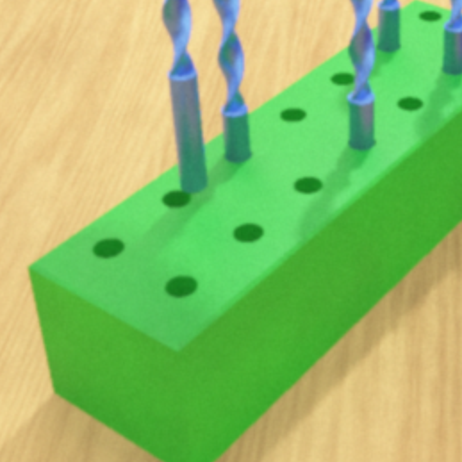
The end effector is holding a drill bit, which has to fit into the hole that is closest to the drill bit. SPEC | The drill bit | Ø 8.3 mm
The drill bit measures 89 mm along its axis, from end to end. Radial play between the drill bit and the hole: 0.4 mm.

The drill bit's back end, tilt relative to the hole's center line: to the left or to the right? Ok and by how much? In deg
0°
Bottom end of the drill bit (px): (194, 186)
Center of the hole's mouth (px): (176, 198)
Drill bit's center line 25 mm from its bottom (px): (186, 115)
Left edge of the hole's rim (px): (161, 200)
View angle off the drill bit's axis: 54°

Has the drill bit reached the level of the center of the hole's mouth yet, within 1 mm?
No
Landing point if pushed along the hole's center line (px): (195, 196)
